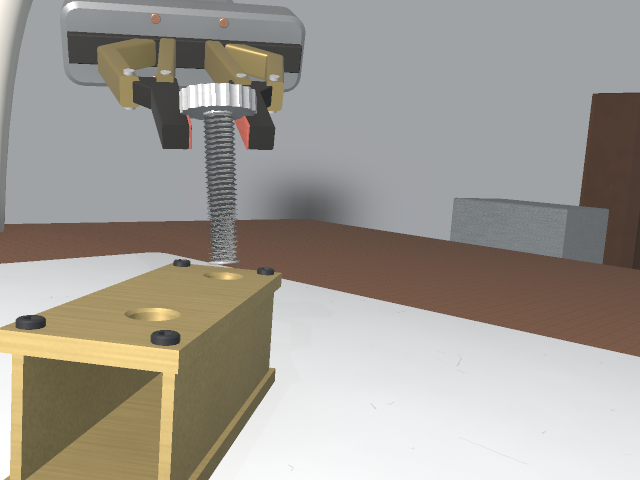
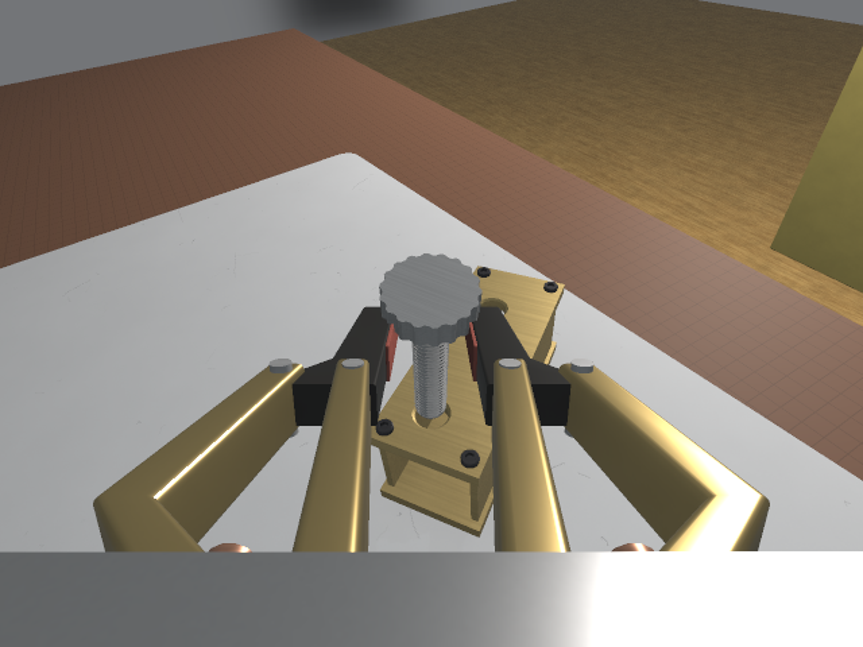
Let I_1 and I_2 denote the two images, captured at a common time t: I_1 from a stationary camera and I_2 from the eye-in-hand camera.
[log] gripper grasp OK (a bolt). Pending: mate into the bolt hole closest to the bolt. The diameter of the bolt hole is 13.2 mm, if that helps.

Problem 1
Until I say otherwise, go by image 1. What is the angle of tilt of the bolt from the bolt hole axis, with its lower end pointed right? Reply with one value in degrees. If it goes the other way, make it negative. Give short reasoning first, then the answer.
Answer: Lower end at (224, 263)
50 mm back along its center line: (219, 131)
If it were straight, that would be at (231, 130)
The difference has a component of 12.3 px left
At about 2.71 px/mm, that's 12.3 / 2.71 = 4.5 mm
Its rear end leans asin(4.5 / 50) = 5° that way, so its lower end points right
=> 5

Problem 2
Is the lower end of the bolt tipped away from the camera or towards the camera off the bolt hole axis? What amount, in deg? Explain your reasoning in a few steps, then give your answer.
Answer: If it were straight, the bolt would be seen about 81° from end-on
It's seen about 88° from end-on
Its rear end leans 88 - 81 = 7° away from the camera, so its lower end points towards the camera
=> Towards, 7 degrees

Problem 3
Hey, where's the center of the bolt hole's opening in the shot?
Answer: (223, 275)

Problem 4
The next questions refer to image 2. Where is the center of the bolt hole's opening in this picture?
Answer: (431, 413)

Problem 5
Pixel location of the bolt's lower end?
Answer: (430, 405)

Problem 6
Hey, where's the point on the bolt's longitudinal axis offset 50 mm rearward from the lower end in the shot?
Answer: (430, 322)

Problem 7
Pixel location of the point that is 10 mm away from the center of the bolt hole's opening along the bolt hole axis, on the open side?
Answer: (429, 396)

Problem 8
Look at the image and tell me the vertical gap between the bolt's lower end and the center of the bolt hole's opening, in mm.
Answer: 4.6 mm

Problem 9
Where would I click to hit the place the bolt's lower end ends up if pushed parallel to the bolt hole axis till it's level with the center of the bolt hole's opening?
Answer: (431, 413)

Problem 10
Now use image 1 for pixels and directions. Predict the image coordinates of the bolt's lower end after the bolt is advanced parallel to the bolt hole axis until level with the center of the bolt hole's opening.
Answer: (223, 275)
